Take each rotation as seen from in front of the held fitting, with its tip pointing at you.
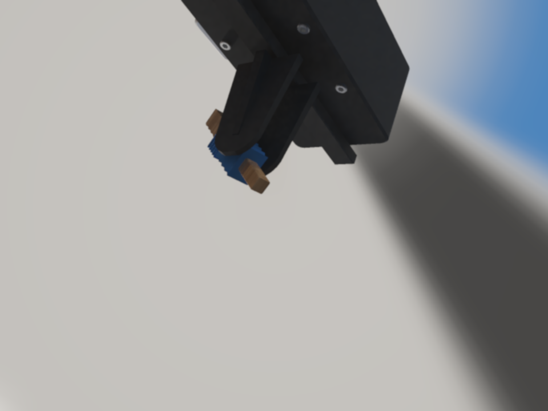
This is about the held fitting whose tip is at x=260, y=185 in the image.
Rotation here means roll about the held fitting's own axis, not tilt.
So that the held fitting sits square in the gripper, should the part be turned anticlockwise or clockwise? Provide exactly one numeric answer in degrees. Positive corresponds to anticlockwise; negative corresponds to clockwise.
-17
